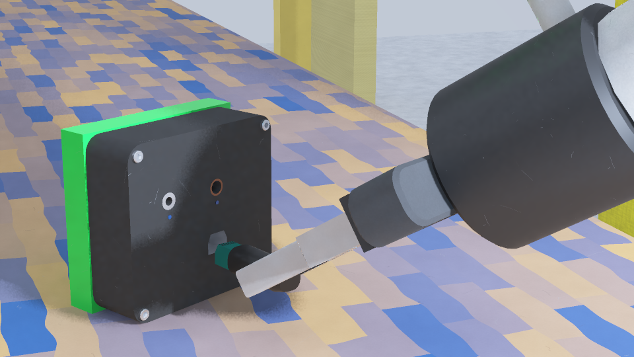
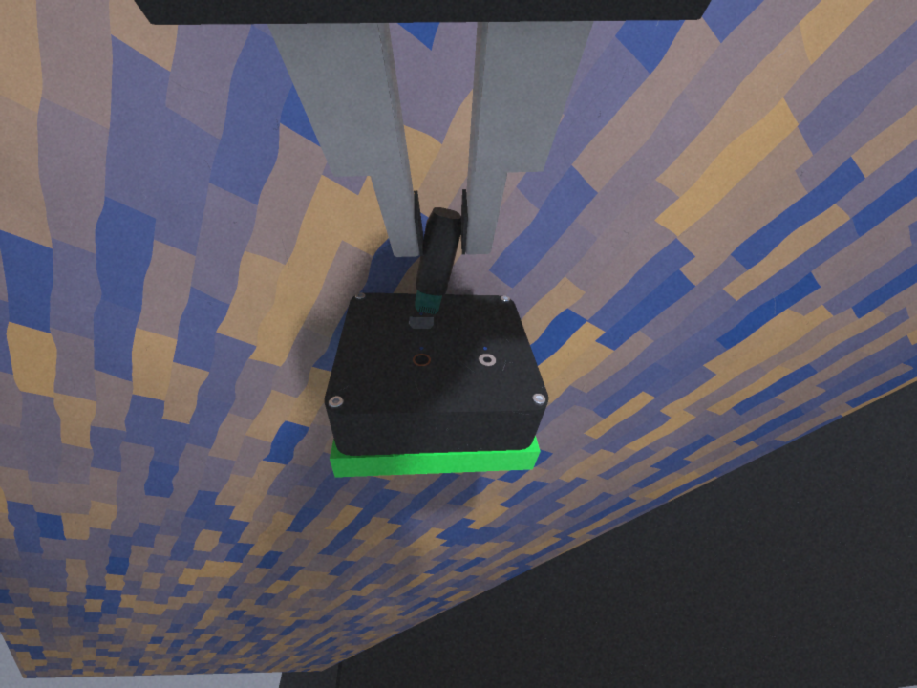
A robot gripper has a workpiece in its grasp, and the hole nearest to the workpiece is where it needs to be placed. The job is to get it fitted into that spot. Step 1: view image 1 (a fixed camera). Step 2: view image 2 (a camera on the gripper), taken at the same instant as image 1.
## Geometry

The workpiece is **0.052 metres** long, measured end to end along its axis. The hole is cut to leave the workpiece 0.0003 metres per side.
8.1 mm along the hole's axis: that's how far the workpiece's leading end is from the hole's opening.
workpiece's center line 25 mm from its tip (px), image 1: (255, 264)
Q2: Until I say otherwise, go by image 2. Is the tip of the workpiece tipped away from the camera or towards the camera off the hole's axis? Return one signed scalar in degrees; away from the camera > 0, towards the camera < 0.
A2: 0
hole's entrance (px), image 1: (217, 242)
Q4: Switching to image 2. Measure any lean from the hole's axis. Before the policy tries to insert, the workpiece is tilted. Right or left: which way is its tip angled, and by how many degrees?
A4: Left, 9 degrees
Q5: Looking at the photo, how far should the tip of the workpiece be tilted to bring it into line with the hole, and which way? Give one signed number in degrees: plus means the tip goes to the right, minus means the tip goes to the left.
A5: 9°
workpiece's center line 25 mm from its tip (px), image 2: (435, 267)
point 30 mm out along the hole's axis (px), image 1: (260, 255)
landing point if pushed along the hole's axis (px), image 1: (213, 248)
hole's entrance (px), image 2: (421, 322)
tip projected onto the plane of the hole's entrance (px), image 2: (426, 319)
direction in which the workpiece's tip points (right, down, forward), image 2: [-0.23, 0.74, 0.63]
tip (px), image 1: (224, 251)
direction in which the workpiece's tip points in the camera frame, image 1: [-0.65, -0.21, 0.73]
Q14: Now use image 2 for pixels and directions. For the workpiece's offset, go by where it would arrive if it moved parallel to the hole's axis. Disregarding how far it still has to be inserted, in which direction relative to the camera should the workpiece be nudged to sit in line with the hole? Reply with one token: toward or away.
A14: toward
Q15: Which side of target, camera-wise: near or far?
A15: Far.
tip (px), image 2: (426, 307)
